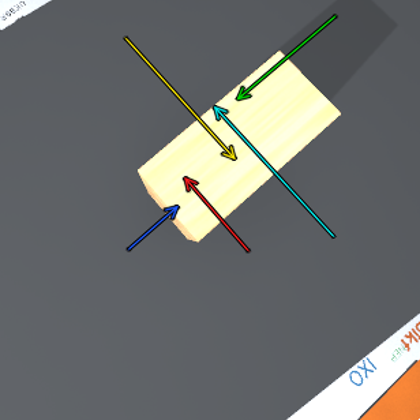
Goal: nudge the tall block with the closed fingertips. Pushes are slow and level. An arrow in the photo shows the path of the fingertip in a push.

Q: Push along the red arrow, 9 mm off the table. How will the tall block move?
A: It slides, and turns clockwise by about 25° (seen from above).
